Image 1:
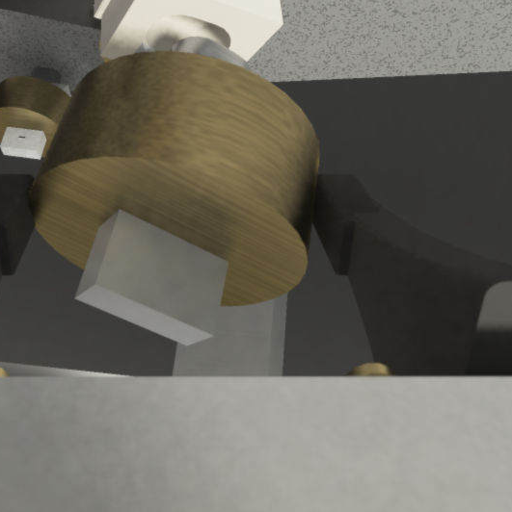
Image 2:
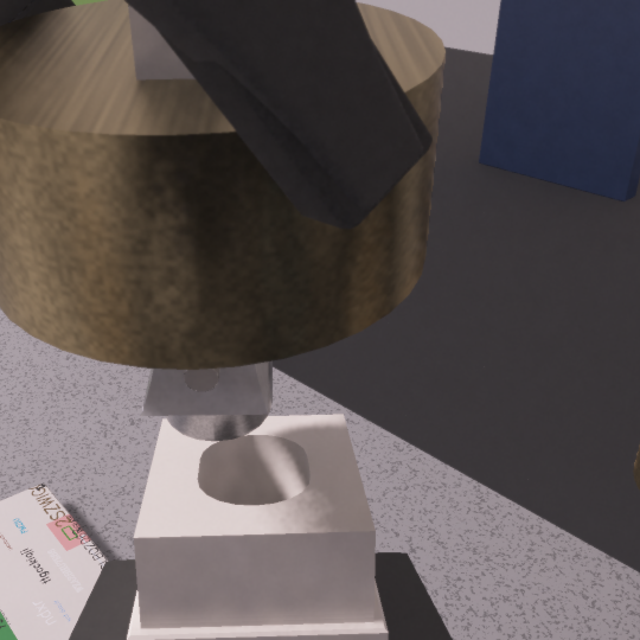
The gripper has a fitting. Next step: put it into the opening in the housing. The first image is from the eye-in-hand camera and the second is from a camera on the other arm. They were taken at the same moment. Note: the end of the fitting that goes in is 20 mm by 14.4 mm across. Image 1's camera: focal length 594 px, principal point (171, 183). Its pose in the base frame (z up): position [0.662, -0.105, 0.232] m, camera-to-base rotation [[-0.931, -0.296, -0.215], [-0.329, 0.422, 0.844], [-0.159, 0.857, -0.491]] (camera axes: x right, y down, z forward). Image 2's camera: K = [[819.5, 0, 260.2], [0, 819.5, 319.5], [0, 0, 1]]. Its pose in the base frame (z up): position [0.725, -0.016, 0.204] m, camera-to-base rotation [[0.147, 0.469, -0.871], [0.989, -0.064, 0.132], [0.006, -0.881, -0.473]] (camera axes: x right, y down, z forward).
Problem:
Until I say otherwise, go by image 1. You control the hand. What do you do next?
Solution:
Swing the fitting's tail end 14 degrees right and 9 degrees away from the camera, pivoting on its tip. Move the fitting 5 mm left and 2 mm away from the camera. Then slide it straight in.
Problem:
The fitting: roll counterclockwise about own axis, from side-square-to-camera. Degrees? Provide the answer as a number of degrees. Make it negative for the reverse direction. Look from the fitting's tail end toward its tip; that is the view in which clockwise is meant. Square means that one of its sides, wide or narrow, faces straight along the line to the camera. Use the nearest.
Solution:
-22
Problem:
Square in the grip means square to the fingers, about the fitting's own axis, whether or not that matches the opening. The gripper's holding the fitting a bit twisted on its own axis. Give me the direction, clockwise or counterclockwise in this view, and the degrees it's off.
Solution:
Clockwise, 29°
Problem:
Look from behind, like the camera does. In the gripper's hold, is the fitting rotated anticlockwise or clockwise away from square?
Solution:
It's rotated clockwise by 29 degrees.
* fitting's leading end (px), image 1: (211, 66)
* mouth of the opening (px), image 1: (188, 40)
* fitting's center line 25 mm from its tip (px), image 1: (187, 154)
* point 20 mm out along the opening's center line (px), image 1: (192, 113)
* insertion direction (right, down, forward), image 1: [-0.03, -0.90, 0.44]
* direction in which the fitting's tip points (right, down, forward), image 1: [0.22, -0.81, 0.55]
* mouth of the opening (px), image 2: (253, 467)
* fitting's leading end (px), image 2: (219, 393)
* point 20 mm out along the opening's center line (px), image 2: (249, 324)
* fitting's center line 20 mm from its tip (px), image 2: (210, 263)
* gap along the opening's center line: 10 mm
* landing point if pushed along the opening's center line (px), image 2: (221, 458)
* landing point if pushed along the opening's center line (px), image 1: (209, 32)
